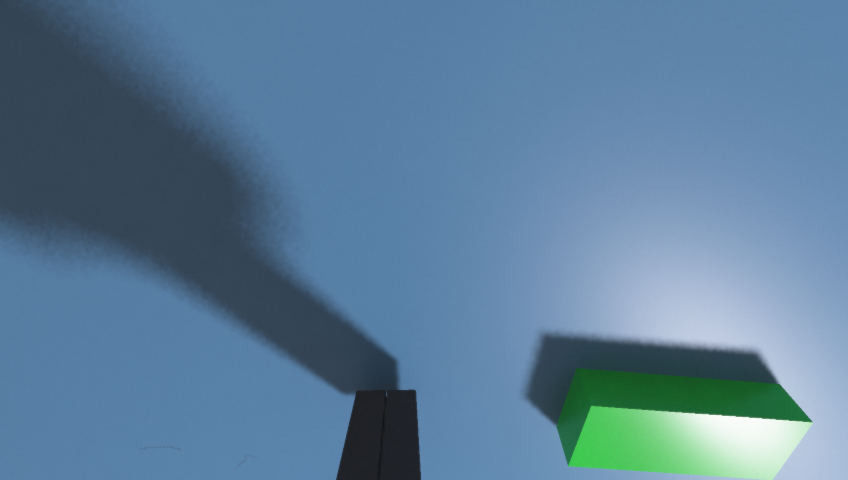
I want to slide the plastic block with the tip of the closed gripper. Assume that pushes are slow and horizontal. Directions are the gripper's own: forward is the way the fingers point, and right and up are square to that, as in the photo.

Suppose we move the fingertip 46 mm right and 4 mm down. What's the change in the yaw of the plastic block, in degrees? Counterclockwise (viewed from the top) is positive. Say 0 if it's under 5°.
0

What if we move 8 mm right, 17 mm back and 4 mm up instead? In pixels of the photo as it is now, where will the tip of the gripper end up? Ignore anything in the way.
(418, 461)

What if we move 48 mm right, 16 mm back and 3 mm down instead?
(611, 475)
